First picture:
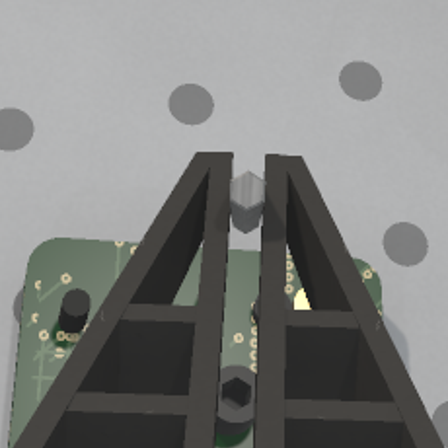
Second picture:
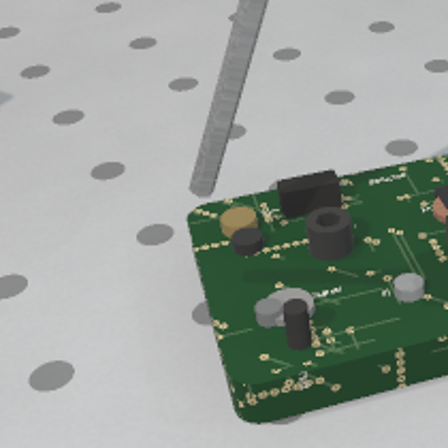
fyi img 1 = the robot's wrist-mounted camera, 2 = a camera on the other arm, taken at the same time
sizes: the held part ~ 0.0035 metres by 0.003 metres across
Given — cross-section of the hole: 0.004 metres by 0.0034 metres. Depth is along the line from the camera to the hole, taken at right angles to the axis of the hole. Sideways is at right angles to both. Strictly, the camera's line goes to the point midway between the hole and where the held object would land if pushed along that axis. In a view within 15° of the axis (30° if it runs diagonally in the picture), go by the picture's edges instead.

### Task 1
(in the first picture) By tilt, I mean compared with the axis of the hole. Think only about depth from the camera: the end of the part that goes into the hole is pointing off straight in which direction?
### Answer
Away from the camera
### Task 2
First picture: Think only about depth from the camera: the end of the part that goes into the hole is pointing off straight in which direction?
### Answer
Away from the camera
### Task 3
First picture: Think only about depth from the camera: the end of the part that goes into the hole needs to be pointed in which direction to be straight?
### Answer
Toward the camera
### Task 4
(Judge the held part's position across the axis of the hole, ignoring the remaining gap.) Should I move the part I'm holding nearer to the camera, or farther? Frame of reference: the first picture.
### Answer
I should move it nearer.
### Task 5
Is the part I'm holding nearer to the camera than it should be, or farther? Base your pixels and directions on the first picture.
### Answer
It's farther than it should be.
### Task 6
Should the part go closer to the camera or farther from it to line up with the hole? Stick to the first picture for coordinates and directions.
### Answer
Closer
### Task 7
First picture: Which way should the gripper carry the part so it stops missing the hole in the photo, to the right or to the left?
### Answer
It should carry it to the right.
